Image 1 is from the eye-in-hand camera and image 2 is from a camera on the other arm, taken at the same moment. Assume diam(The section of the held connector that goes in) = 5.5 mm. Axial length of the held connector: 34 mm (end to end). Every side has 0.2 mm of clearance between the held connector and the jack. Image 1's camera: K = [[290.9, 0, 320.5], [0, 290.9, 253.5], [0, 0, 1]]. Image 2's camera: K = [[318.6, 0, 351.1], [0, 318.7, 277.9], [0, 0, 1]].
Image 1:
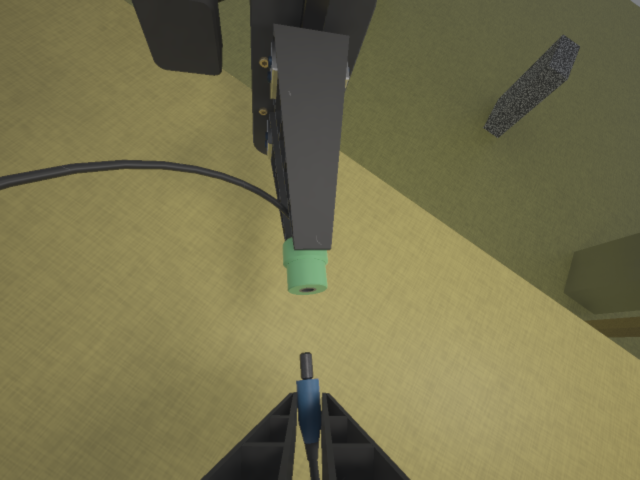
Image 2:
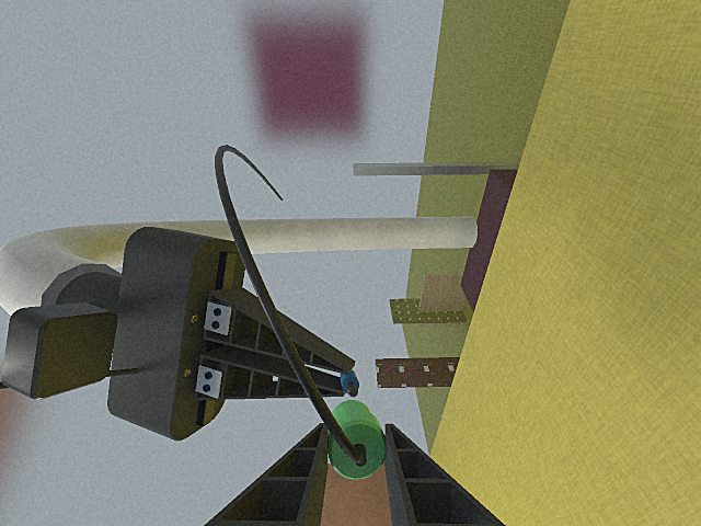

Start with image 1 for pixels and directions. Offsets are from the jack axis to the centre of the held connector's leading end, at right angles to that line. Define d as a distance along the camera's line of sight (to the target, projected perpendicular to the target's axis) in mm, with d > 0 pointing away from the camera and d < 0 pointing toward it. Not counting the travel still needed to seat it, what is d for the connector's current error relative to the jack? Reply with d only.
3.9

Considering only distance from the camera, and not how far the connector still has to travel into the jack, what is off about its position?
It is too far from the camera

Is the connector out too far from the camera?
Yes

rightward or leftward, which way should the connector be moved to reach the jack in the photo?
rightward

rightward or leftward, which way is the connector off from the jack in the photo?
leftward

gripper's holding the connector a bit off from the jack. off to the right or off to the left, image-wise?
to the left
